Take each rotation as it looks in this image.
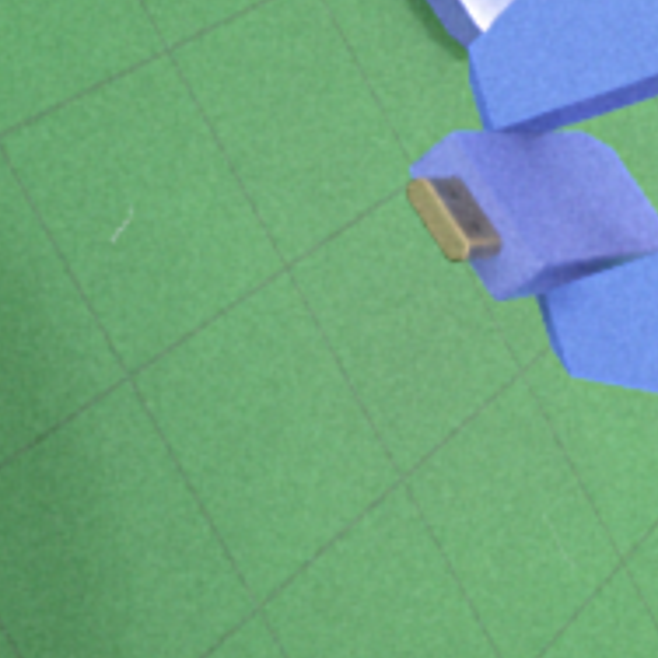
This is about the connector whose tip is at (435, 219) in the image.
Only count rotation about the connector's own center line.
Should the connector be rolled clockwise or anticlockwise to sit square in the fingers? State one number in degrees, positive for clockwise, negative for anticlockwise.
17.8
